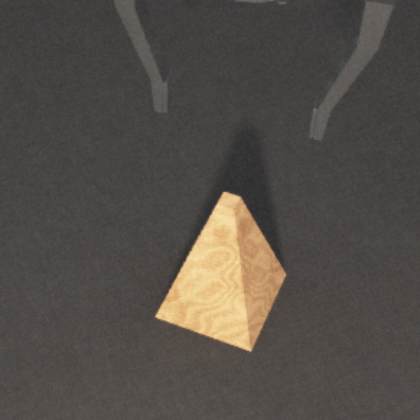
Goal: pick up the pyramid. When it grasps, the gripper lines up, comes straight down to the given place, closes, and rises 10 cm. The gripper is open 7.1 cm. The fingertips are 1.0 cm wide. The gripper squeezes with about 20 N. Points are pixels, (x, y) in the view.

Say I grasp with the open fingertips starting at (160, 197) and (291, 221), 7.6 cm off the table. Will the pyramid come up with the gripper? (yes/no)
yes
